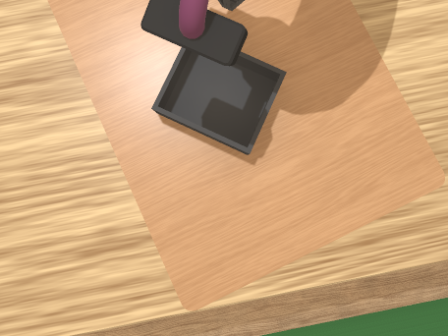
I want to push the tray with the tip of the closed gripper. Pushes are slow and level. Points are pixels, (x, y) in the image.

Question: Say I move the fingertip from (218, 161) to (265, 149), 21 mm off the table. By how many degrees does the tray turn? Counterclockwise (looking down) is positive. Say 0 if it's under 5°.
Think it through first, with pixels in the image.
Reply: In the image, it goes mostly right.
The center of mass is at (219, 94).
The push's line passes below the center of mass.
Pushing right, below the center of mass, turns it counterclockwise.
Answer: 15
